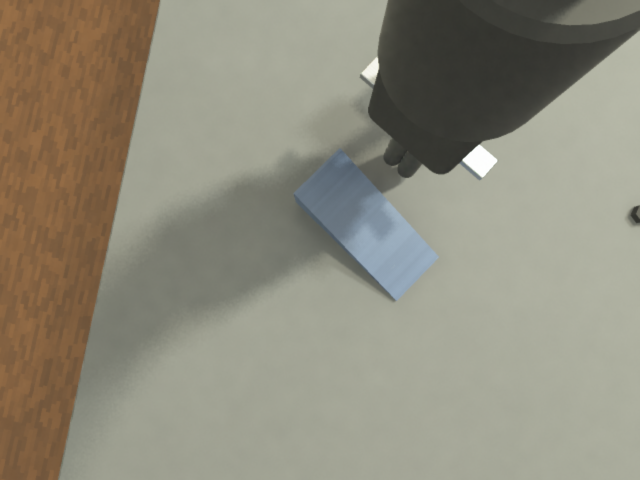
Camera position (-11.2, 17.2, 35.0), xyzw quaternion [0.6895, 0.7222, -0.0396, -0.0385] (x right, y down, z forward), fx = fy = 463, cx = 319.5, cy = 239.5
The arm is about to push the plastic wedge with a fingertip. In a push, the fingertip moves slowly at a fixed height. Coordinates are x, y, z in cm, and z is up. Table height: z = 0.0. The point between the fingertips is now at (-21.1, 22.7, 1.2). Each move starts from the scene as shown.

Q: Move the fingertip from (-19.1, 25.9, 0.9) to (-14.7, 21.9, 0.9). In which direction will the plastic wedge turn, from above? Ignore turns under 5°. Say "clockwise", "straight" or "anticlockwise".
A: clockwise

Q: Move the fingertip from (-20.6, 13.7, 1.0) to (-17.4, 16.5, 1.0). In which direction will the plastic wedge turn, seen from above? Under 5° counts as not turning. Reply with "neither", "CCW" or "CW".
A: CCW

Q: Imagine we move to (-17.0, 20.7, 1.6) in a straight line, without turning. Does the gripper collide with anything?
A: Yes

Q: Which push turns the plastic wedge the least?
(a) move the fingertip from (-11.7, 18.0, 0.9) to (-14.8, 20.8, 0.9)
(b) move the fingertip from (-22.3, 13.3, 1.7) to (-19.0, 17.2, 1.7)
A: (b)

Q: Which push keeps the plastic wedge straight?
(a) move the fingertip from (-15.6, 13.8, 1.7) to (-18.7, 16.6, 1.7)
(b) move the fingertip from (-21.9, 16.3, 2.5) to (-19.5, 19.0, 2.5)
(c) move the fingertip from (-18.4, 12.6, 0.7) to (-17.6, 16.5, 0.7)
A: (c)

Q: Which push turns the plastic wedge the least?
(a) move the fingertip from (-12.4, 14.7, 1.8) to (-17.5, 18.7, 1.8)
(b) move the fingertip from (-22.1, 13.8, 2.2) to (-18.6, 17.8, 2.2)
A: (b)

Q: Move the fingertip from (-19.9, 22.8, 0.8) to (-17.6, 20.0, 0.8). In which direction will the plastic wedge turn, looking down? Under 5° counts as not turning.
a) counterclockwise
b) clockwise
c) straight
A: c

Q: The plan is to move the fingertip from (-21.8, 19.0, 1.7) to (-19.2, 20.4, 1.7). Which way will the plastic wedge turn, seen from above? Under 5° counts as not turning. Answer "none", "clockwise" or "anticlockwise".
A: none

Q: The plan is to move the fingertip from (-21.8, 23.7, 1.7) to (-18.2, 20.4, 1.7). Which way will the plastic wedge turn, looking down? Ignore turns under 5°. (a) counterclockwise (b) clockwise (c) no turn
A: c

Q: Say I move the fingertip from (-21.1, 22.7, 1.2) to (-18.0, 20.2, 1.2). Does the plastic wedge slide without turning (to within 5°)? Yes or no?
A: Yes

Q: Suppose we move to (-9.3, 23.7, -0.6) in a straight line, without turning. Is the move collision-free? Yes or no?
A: No
